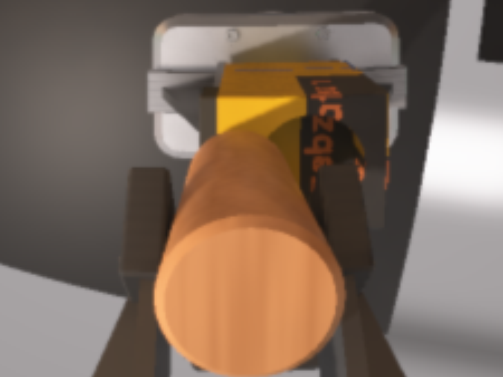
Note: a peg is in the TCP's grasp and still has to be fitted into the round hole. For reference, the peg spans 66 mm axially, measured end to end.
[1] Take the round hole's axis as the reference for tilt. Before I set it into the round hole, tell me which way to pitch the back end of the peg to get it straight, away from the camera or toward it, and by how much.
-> Away from the camera by 5°

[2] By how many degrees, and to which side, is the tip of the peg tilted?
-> 2° to the left

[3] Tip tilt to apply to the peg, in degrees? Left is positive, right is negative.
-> -2°

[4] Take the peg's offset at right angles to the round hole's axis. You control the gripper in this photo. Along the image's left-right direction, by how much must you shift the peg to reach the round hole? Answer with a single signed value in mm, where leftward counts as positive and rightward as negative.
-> -15.1 mm

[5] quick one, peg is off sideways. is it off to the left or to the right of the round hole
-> to the left
